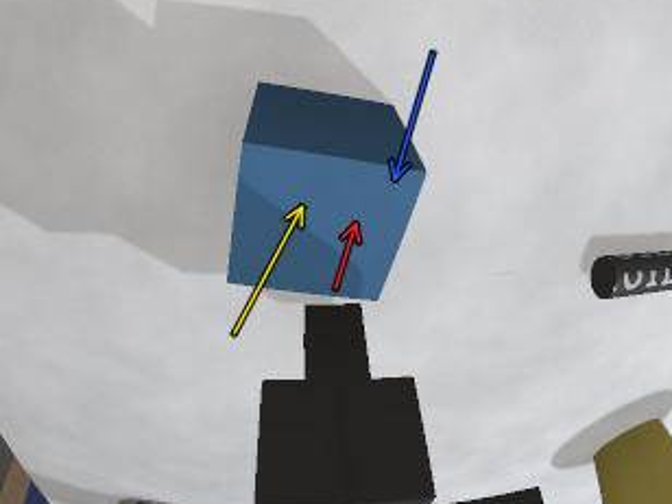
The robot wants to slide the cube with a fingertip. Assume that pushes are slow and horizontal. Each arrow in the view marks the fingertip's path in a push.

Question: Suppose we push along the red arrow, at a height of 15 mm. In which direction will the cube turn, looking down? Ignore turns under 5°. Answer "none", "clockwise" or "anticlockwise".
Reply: anticlockwise
